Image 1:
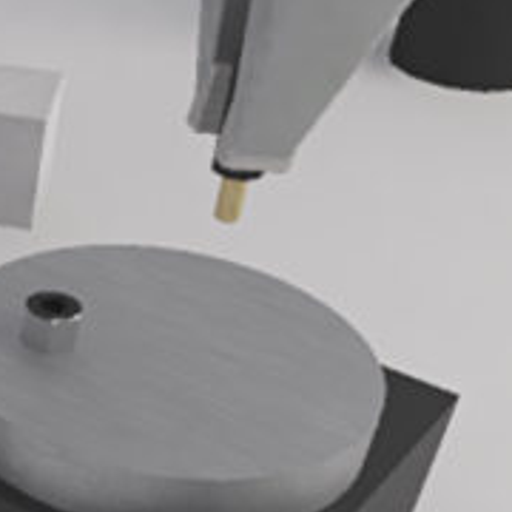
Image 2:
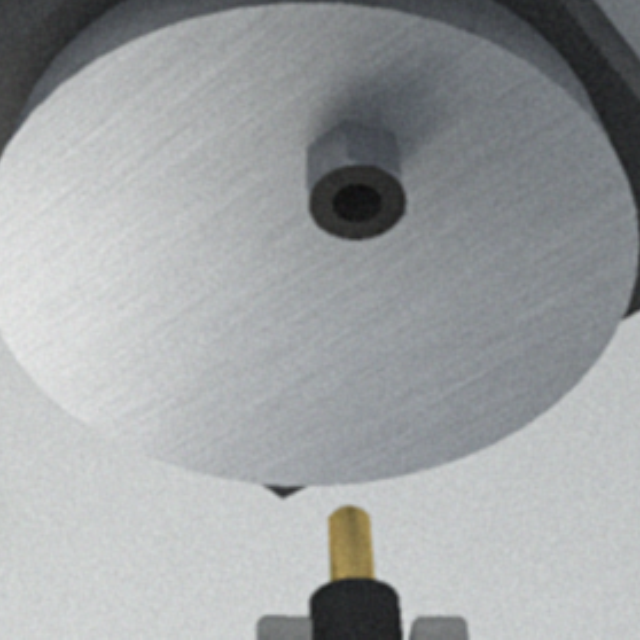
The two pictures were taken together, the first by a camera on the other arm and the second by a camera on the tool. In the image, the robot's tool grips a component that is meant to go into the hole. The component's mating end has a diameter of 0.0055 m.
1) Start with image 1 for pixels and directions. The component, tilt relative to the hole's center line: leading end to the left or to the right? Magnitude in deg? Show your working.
Leading end at (226, 219)
10 mm back along its center line: (236, 174)
If it were straight, that would be at (236, 175)
The difference has a component of 0.6 px to the left
At about 5.02 px/mm, that's 0.6 / 5.02 = 0.1 mm
Its tail end leans asin(0.1 / 10) = 1° that way, so its leading end points to the right
Answer: 1° right

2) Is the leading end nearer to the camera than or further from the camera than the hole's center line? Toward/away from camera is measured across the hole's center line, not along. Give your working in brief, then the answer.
Image 1: leading end at (226, 219), hole at (53, 305)
Image 2: leading end at (348, 513), hole at (357, 203)
Let g be the gap along the axis, d the offset away from image 1's camera, and s the offset to the right in image 1
s ≈ 31.8 mm
In image 1 it looks 22.5 mm out along the axis: 0.87 g + 0.5 d - 0.03 s = 22.5
In image 2 it looks -4.0 mm across the axis (right is positive): 0.87 d - 0.49 s = -4.0
Solving: g = 19.3 mm, d = 13.3 mm
Answer: Further
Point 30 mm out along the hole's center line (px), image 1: (74, 177)
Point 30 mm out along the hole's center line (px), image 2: (372, 406)
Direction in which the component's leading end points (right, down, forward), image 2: [-0.02, -0.54, 0.84]
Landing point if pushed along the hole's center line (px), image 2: (343, 387)
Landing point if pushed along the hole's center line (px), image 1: (206, 299)
